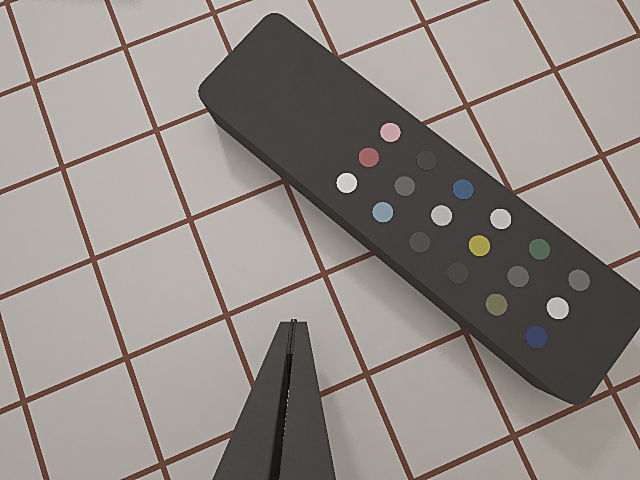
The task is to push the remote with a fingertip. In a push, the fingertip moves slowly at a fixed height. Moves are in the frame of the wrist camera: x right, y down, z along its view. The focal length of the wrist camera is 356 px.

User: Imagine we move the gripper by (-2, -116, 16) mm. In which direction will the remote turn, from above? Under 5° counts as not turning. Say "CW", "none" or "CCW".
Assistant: CW

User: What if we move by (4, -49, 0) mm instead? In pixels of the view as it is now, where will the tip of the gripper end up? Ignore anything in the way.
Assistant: (305, 195)
